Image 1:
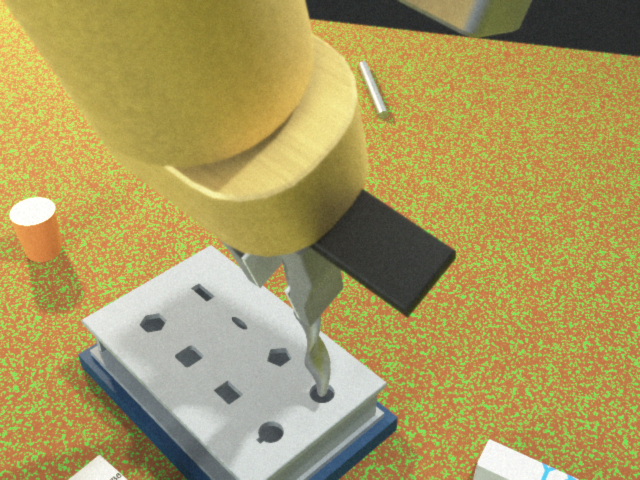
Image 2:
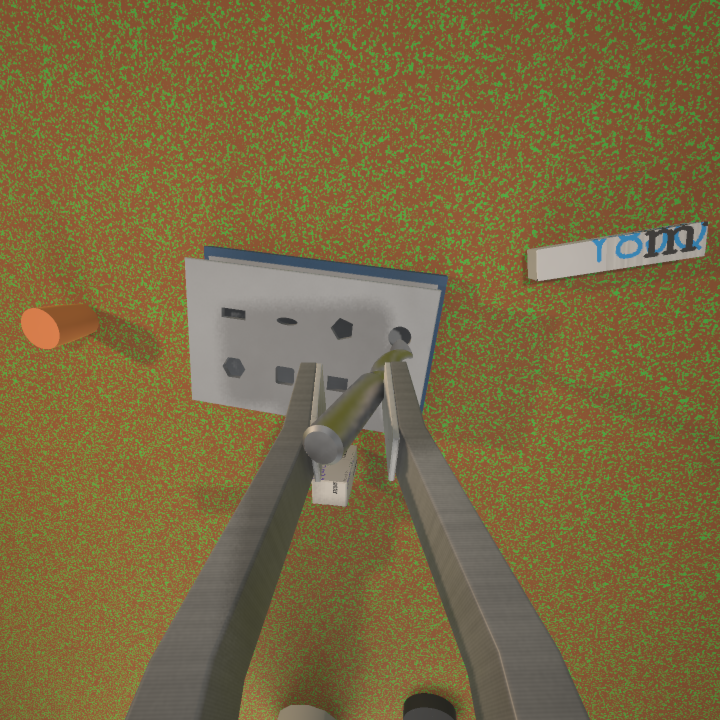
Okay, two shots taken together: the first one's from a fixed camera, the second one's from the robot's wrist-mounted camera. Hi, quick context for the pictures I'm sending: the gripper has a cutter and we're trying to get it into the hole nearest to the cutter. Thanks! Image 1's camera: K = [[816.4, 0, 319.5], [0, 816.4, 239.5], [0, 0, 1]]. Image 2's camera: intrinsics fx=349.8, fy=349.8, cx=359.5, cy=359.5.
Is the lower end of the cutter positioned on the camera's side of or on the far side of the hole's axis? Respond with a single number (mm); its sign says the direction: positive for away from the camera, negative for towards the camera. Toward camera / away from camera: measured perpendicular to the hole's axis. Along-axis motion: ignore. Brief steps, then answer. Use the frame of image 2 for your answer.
Image 2: leading end at (404, 349), hole at (399, 337)
Image 1: leading end at (322, 387), hole at (322, 392)
Let g be the gap along the axis, d the offset away from image 2's camera, and s the offset to the right in image 2
s ≈ 2.7 mm
In image 2 it looks 4.7 mm out along the axis: 0.26 g + 0.97 d - 0.03 s = 4.7
In image 1 it looks 2.2 mm out along the axis: 0.61 g - 0.58 d - 0.54 s = 2.2
Solving: g = 8.5 mm, d = 2.6 mm
So: 2.6
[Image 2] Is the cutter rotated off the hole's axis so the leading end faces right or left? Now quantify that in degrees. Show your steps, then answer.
Leading end at (404, 349)
50 mm back along its center line: (369, 390)
If it were straight, that would be at (401, 394)
The difference has a component of 32.0 px left
At about 3.16 px/mm, that's 32.0 / 3.16 = 10.1 mm
Its rear end leans asin(10.1 / 50) = 12° that way, so its leading end points right
So: 12° right
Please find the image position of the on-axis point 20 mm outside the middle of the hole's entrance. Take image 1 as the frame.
(322, 362)
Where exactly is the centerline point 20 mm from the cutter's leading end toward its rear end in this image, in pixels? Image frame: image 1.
(315, 351)
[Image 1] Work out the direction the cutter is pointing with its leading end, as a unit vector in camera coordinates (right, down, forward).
[0.15, 0.82, 0.55]
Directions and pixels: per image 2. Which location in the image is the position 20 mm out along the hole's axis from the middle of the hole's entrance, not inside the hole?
(398, 350)
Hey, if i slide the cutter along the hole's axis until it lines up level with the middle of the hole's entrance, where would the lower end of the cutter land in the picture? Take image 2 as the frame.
(404, 343)
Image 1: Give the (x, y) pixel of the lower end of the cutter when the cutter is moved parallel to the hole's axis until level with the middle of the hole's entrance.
(322, 400)
